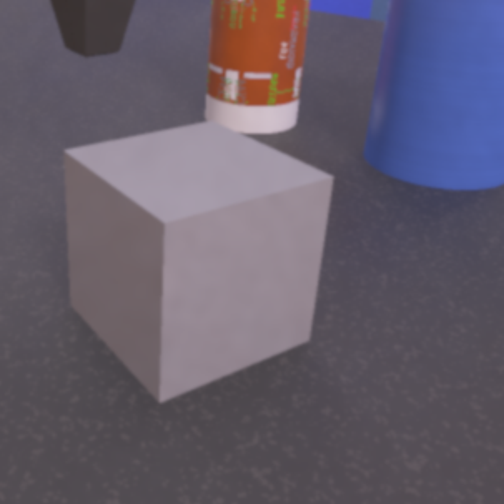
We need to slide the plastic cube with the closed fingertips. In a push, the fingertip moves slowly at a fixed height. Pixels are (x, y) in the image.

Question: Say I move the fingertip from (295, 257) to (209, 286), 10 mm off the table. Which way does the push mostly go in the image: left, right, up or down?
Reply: left

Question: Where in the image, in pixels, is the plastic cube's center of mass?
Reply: (188, 247)

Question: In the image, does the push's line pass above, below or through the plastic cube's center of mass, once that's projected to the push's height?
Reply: Through it

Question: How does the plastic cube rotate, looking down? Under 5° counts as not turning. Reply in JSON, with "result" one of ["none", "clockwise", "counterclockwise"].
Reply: {"result": "none"}
